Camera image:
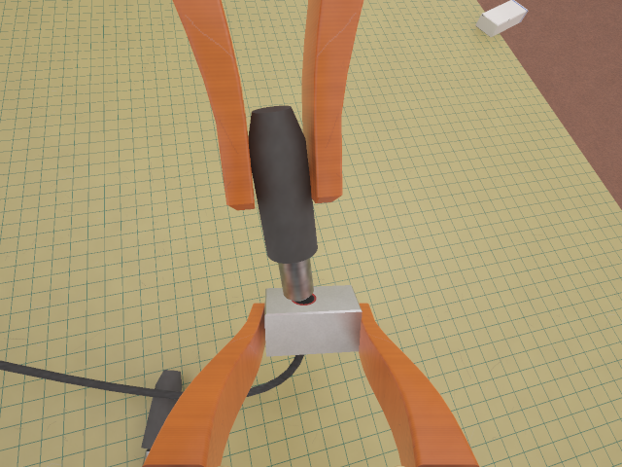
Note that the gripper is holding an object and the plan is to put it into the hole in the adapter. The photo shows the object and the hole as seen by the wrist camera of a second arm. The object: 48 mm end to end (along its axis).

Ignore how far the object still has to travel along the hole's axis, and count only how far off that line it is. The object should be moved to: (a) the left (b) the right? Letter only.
b

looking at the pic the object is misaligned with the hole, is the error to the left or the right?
to the left

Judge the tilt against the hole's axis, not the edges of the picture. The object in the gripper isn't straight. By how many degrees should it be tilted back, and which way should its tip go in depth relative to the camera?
4.9°, tip toward the camera

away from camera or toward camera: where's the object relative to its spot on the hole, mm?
toward camera, 42.0 mm

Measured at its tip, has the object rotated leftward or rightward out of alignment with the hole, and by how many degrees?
Rightward, 7.0°

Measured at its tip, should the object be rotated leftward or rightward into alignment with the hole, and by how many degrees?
Leftward, 7.0°
